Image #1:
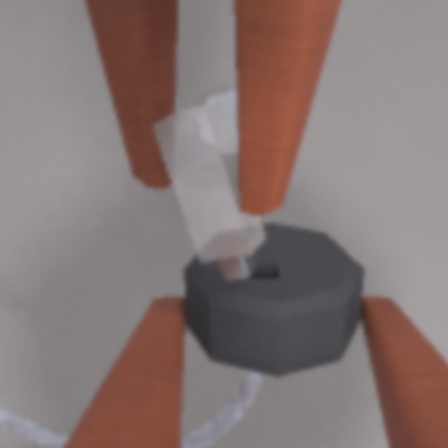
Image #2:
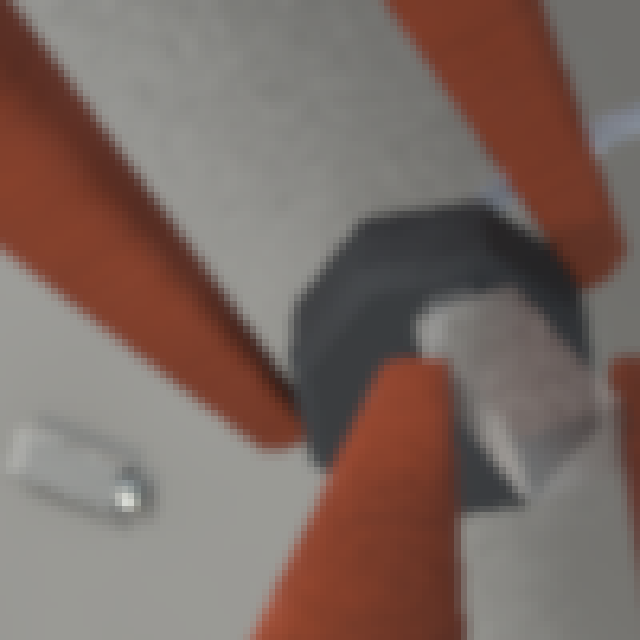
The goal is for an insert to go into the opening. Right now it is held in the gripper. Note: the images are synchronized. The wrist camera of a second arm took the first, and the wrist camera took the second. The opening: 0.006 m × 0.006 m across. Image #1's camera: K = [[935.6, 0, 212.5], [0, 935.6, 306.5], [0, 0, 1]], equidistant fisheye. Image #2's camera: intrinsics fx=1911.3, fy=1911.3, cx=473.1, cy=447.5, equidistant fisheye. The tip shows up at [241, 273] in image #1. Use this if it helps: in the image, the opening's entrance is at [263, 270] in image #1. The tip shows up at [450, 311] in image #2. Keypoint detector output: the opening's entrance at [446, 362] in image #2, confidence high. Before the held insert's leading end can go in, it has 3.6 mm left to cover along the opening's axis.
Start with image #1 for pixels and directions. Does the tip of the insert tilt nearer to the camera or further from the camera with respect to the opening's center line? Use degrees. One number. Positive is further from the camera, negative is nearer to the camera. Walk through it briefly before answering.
If it were straight, the insert would be seen about 59° from end-on
It's seen about 69° from end-on
Its back end leans 69 - 59 = 10° further from the camera, so its tip points nearer to the camera
Answer: -10

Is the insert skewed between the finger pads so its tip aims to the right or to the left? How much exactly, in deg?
right, 20°

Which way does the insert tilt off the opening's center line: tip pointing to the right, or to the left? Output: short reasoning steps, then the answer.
Tip at [241, 273]
30 mm back along its center line: [191, 127]
If it were straight, that would be at [243, 127]
The difference has a component of 53.0 px to the left
At about 5.6 px/mm, that's 53.0 / 5.6 = 9.5 mm
Its back end leans asin(9.5 / 30) = 18° that way, so its tip points to the right
Answer: right

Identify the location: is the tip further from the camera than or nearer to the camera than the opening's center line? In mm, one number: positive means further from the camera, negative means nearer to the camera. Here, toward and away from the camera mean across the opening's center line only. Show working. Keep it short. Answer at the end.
Image #1: tip at [241, 273], opening at [263, 270]
Image #2: tip at [450, 311], opening at [446, 362]
Let g be the gap along the axis, d the offset away from image #1's camera, and s the offset to the right in image #1
s ≈ -4.3 mm
In image #1 it looks -0.7 mm out along the axis: 0.86 g + 0.51 d + 0.01 s = -0.7
In image #2 it looks -5.5 mm out along the axis: 0.49 g + 0.78 d + 0.38 s = -5.5
Solving: g = 3.5 mm, d = -7.1 mm
Answer: -7.1
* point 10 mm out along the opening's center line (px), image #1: [264, 226]
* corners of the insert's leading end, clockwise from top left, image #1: [233, 269], [258, 265], [248, 278], [223, 281]
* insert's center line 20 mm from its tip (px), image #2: [523, 394]
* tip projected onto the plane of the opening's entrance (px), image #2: [449, 296]
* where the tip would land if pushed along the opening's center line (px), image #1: [240, 289]
